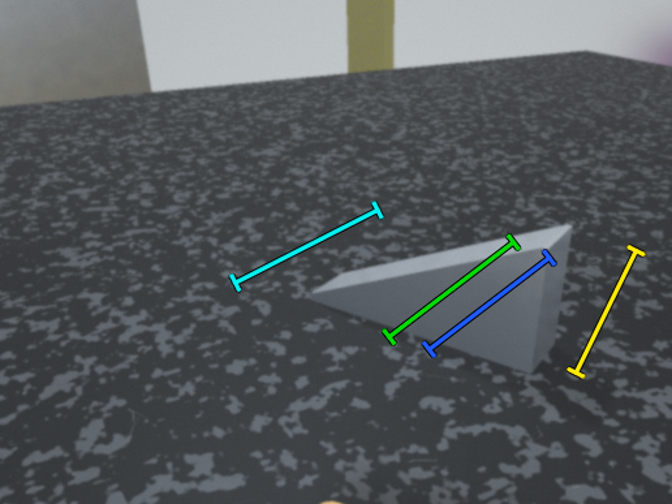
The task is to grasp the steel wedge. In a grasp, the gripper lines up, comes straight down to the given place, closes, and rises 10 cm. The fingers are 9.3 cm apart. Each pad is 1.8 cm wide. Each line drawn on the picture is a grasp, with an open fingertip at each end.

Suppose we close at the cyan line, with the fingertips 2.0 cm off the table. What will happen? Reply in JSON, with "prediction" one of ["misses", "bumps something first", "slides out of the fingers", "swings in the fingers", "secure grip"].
{"prediction": "misses"}
